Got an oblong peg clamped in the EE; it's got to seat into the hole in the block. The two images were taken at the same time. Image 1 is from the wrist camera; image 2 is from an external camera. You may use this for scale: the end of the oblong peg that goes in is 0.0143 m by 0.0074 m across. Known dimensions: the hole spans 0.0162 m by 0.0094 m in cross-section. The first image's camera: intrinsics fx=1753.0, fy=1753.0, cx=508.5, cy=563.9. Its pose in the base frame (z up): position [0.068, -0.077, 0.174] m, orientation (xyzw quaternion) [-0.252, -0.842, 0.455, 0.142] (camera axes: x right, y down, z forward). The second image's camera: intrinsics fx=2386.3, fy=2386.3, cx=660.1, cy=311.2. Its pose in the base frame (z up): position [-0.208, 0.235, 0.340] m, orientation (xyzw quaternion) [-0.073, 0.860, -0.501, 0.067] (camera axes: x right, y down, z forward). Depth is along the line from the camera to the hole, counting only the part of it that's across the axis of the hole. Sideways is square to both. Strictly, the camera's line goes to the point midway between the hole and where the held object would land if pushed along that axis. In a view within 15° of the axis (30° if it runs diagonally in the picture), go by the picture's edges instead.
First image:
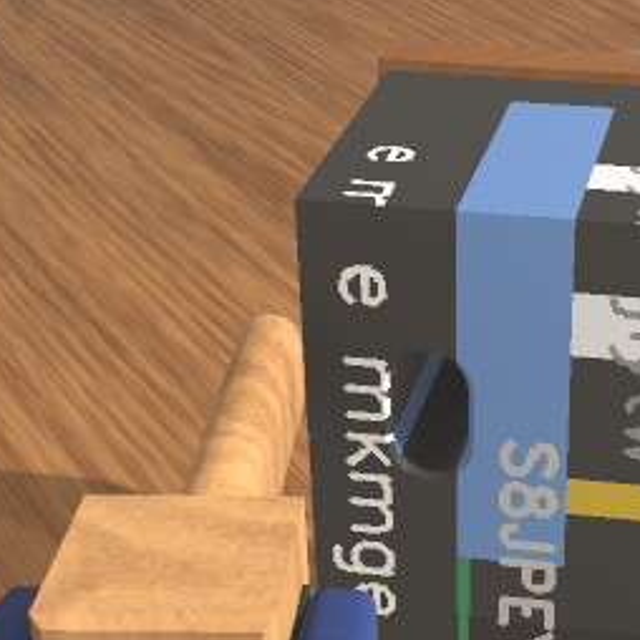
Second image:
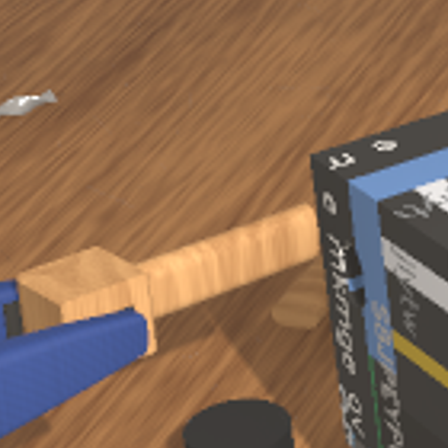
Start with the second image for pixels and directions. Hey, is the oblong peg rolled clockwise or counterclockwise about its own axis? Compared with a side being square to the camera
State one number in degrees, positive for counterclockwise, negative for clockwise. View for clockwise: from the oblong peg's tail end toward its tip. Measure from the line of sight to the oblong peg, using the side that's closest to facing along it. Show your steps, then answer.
Across its tip, its midline runs from (306, 204) to (310, 257)
Square to the camera, that would run from (298, 203) to (319, 258)
So it's rolled about 29° clockwise
Final answer: -29
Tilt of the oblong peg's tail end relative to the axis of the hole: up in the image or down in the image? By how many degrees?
1° down
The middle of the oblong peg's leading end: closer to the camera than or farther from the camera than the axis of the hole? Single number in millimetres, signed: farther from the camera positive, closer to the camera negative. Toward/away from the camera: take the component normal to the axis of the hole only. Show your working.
The second image: tip at (308, 231), hole at (352, 275)
The first image: tip at (272, 370), hole at (429, 416)
Let g be the gap along the axis, d the offset away from the second image's camera, and s the offset downward in the second image
s ≈ -13.5 mm
In the second image it looks 6.3 mm out along the axis: 0.92 g + 0.39 d + 0.01 s = 6.3
In the first image it looks -19.3 mm across the axis (right is positive): -0.63 d + 0.78 s = -19.3
Solving: g = 1.1 mm, d = 13.9 mm
Final answer: 13.9
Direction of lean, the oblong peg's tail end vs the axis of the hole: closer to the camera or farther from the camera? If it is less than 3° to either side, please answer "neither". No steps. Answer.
closer
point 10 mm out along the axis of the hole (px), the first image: (411, 456)
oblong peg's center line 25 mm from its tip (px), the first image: (243, 463)
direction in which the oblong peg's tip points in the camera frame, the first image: [0.01, -0.50, 0.87]
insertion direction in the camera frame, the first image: [0.16, -0.54, 0.83]
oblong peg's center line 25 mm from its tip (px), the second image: (223, 262)
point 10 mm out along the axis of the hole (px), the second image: (315, 289)
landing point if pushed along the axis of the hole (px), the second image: (312, 229)
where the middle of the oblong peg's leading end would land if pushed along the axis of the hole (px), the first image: (274, 366)
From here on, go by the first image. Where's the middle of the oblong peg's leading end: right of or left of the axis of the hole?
left
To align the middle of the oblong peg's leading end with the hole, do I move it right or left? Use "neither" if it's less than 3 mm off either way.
right
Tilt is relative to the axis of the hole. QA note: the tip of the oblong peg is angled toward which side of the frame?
Left
